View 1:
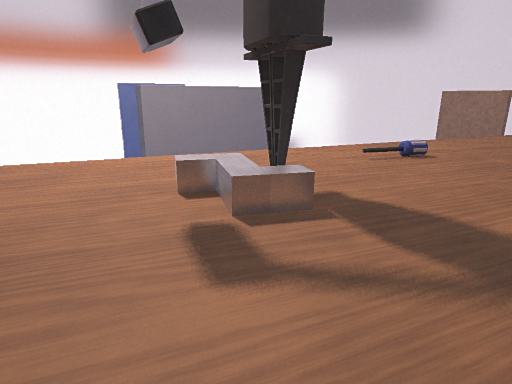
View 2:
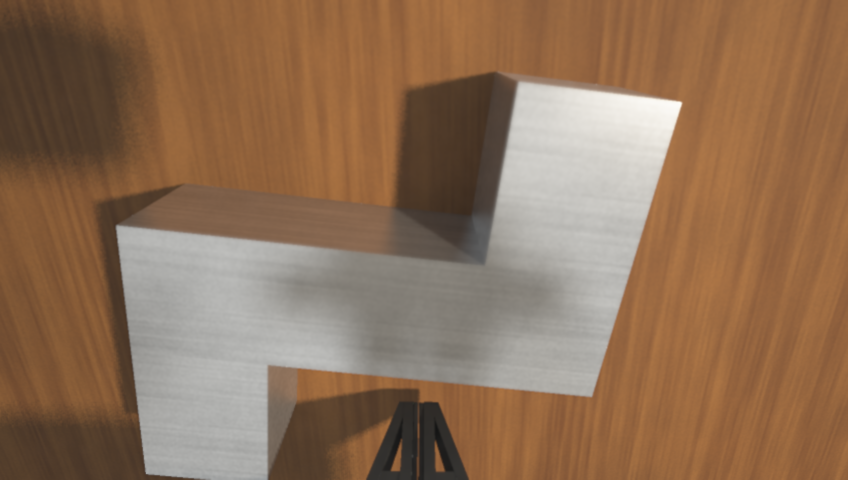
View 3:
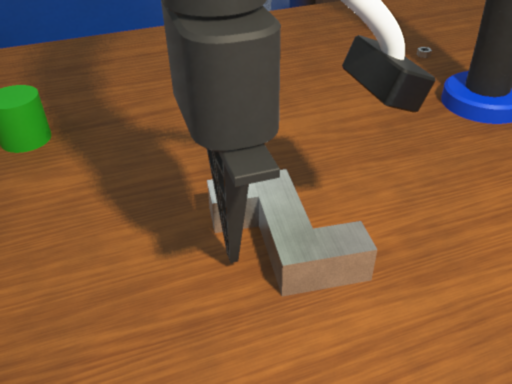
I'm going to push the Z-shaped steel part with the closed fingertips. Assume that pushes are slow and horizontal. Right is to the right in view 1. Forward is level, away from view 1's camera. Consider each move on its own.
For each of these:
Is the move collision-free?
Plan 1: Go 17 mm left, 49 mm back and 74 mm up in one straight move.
Yes
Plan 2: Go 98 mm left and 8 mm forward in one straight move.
No
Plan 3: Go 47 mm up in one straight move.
Yes
